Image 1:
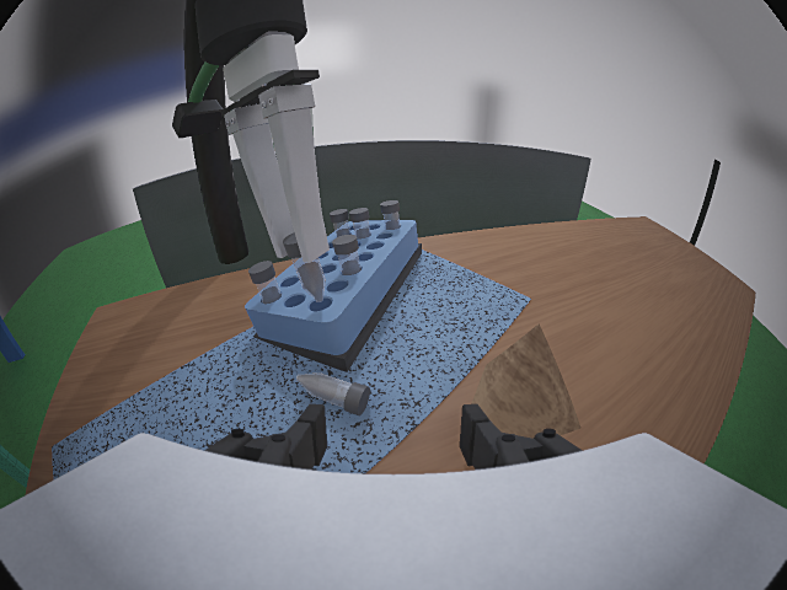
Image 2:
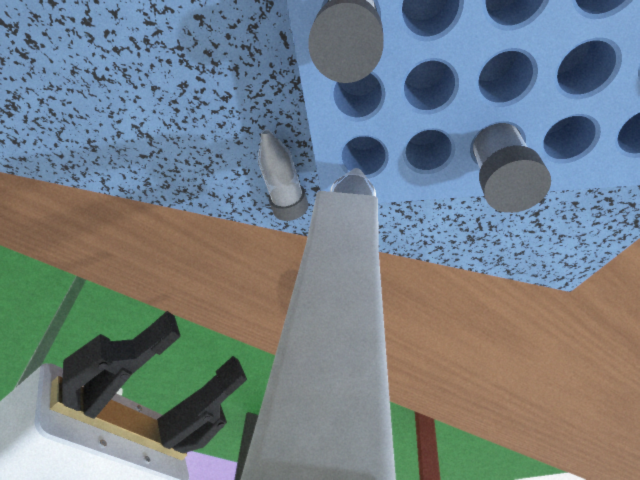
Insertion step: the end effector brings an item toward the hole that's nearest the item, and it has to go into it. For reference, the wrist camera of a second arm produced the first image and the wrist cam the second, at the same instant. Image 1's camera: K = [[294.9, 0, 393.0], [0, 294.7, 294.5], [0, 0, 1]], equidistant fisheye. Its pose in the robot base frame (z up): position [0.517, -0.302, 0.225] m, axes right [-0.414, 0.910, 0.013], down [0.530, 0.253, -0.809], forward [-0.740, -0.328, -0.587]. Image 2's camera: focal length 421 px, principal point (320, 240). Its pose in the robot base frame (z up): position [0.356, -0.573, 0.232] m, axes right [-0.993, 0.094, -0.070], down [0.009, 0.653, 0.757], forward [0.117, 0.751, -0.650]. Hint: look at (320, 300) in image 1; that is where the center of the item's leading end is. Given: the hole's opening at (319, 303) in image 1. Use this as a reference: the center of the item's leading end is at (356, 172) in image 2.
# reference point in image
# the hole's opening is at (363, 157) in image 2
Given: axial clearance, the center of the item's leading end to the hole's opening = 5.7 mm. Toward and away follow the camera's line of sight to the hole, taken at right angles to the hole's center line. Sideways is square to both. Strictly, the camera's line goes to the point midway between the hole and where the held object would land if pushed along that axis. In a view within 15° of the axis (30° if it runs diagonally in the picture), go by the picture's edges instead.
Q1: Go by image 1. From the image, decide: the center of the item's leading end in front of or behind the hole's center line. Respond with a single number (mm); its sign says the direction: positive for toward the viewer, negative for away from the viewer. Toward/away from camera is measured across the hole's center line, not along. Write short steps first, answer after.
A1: Image 1: leading end at (320, 300), hole at (319, 303)
Image 2: leading end at (356, 172), hole at (363, 157)
Let g be the gap along the axis, d the offset away from image 1's camera, and s the offset to the right in image 1
s ≈ 1.0 mm
In image 1 it looks 1.9 mm out along the axis: 0.86 g + 0.51 d = 1.9
In image 2 it looks 7.1 mm out along the axis: 0.49 g - 0.66 d + 0.57 s = 7.1
Solving: g = 5.6 mm, d = -5.7 mm
=> +5.7
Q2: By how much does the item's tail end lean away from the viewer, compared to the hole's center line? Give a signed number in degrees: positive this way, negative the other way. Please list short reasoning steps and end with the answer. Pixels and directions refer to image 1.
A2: If it were straight, the item would be seen about 60° from end-on
It's seen about 57° from end-on
Its tail end leans 60 - 57 = 3° toward the viewer, so its leading end points away from the viewer
=> -3
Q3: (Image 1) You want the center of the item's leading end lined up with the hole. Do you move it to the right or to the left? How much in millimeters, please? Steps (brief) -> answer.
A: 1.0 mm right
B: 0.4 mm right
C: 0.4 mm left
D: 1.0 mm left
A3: Leading end at (320, 300), hole at (319, 303)
Gap along the axis ≈ 5.7 mm
Pushed straight in, it lands at (322, 306)
Its miss has a component of 1.1 px to the right
Scale that way ≈ 1.13 px/mm
Offset = 1.1 / 1.13 = 1.0 mm
=> D
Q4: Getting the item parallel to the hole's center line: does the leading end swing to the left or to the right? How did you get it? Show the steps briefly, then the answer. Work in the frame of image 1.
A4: Leading end at (320, 300)
30 mm back along its center line: (309, 271)
If it were straight, that would be at (310, 270)
The difference has a component of 1.5 px to the left
At about 1.22 px/mm, that's 1.5 / 1.22 = 1.2 mm
Its tail end leans asin(1.2 / 30) = 2° that way, so its leading end points to the right
=> left
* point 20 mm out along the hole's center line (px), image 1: (313, 284)
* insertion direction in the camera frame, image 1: [0.13, 0.83, 0.54]
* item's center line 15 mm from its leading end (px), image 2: (353, 190)
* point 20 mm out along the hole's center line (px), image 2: (362, 180)
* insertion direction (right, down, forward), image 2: [0.09, -0.65, 0.76]
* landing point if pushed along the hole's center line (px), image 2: (356, 166)
